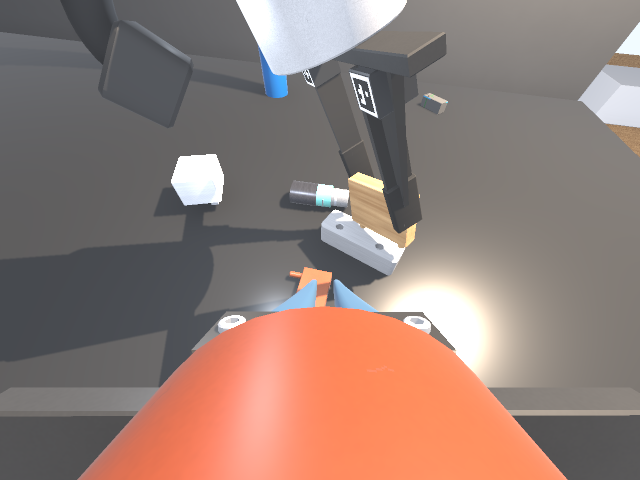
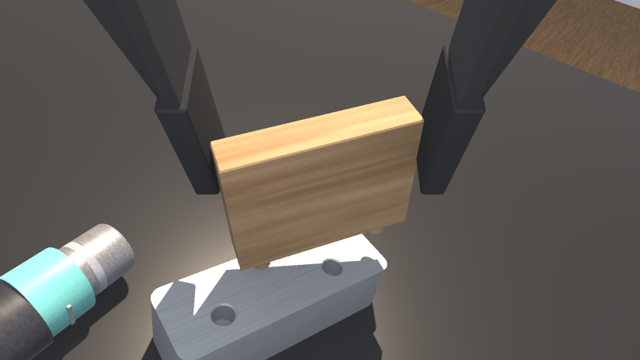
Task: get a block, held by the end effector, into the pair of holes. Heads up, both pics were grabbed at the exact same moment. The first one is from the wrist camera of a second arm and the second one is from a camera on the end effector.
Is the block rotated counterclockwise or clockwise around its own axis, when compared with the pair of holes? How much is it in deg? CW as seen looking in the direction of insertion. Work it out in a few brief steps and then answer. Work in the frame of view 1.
Across its lower end, its midline runs from (361, 225) to (404, 248)
Matched to the pair of holes, that would run from (357, 228) to (407, 243)
So it's rolled about 14° clockwise
Answer: Clockwise, 14°
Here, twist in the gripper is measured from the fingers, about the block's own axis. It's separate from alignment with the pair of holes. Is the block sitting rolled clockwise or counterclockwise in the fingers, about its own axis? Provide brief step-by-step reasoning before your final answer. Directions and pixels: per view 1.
Across its lower end, its midline runs from (361, 225) to (404, 248)
Square in the fingers, that would run from (368, 221) to (396, 253)
So it's rolled about 21° counterclockwise
Answer: Counterclockwise
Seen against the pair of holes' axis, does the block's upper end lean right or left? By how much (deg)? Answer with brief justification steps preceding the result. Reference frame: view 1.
Lower end at (381, 236)
50 mm back along its center line: (381, 187)
If it were straight, that would be at (395, 192)
The difference has a component of 15.0 px left
At about 1.38 px/mm, that's 15.0 / 1.38 = 10.9 mm
Its upper end leans asin(10.9 / 50) = 13° that way, so its lower end points right
Answer: Left, 13°
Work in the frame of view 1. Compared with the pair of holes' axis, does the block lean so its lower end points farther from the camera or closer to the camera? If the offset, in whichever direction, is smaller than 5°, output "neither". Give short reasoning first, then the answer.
Lower end at (381, 236)
50 mm back along its center line: (381, 187)
If it were straight, that would be at (395, 192)
The difference has a component of 2.5 px farther from the camera
At about 0.87 px/mm, that's 2.5 / 0.87 = 2.9 mm
Its upper end leans asin(2.9 / 50) = 3° that way, so its lower end points closer to the camera
Answer: neither
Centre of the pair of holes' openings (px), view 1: (359, 236)
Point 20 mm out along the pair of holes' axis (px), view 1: (362, 221)
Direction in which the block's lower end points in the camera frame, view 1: [0.15, 0.70, 0.70]
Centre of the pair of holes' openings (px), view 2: (282, 288)
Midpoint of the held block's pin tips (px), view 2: (319, 245)
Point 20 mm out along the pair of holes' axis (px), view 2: (291, 247)
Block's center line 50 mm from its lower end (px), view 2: (319, 135)
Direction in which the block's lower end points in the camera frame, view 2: [0.00, 0.69, 0.73]
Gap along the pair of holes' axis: 6.4 mm
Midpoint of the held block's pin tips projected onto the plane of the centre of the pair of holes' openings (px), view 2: (316, 257)
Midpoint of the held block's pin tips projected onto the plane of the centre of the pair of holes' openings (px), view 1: (379, 240)
